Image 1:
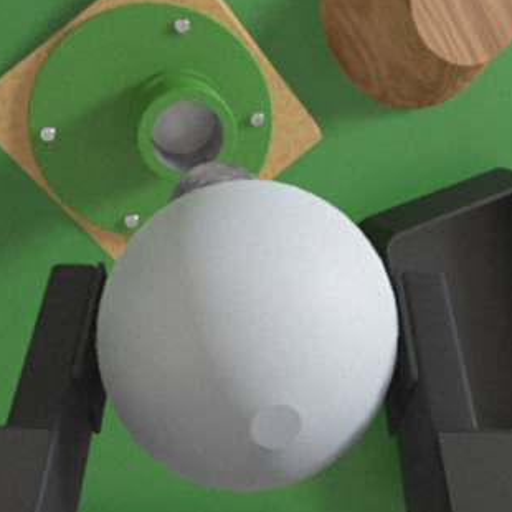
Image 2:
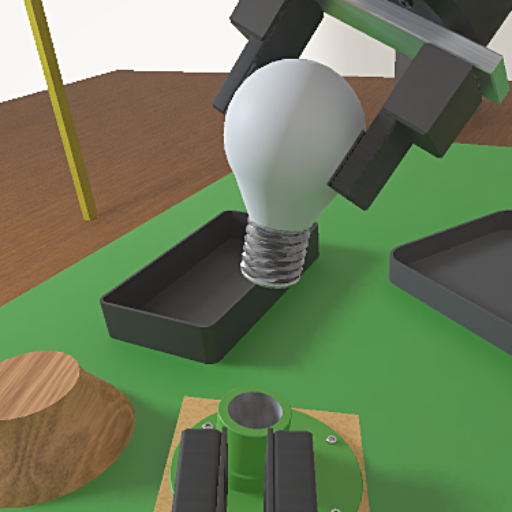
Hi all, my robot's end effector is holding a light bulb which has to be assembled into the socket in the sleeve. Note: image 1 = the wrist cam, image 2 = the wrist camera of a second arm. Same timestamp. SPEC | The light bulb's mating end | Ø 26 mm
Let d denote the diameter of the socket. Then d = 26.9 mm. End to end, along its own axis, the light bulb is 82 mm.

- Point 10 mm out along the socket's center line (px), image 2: [256, 394]
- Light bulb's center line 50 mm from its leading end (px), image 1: [243, 305]

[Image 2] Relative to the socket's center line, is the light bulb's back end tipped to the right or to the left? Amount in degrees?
Right, 3.1 degrees
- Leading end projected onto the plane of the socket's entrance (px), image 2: [254, 410]

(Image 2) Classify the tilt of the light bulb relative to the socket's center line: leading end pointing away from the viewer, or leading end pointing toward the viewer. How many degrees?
Away, 0.1 degrees
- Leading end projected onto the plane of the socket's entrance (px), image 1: [187, 136]
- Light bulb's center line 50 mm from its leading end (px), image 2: [291, 155]
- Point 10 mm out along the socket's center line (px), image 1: [190, 143]
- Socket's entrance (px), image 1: [187, 137]
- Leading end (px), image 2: [270, 273]

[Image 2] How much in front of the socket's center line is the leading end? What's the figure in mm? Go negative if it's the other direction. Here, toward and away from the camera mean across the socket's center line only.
0.4
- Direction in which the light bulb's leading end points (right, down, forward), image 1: [-0.20, -0.29, 0.93]
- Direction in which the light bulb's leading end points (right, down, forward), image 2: [-0.16, 0.82, 0.56]
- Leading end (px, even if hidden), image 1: [216, 206]

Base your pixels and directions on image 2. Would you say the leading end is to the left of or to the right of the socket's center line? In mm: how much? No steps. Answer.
0.0 mm
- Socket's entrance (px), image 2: [255, 409]
